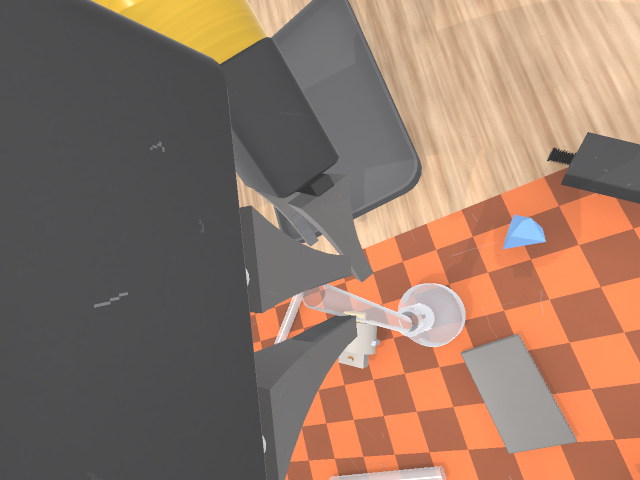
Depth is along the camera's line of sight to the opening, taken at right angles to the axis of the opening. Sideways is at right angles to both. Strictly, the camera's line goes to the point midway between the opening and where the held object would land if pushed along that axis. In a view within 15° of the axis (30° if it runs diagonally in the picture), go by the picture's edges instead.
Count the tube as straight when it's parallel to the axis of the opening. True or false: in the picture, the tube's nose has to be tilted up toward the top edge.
True
